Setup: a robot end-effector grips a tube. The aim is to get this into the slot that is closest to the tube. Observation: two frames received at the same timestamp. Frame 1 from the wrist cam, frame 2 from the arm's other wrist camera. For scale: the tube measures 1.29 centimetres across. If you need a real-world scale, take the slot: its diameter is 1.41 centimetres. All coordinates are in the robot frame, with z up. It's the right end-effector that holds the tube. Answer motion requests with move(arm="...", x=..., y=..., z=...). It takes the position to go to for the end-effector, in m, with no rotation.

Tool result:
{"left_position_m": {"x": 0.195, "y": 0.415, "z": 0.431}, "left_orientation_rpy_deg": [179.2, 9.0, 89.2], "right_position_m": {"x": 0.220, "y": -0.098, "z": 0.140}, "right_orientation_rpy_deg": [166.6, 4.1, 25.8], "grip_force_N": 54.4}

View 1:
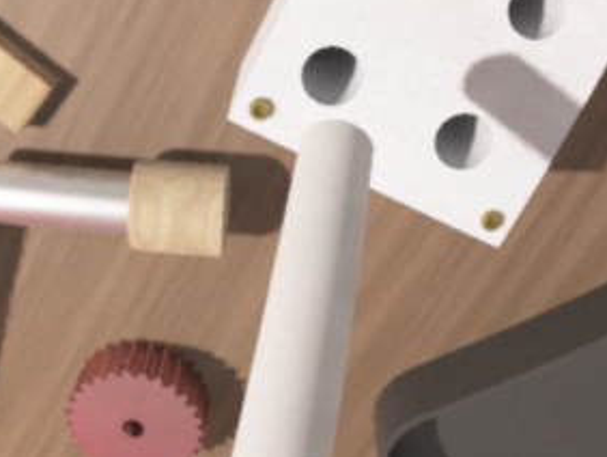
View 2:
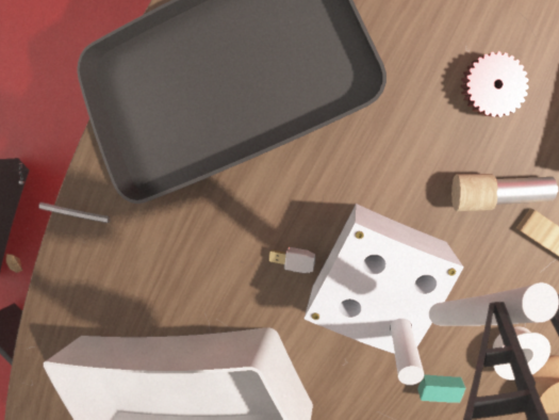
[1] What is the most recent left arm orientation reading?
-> [179.2, 9.0, 89.2]
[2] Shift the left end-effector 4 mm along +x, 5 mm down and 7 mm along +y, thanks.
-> move(arm="left", x=0.199, y=0.422, z=0.426)
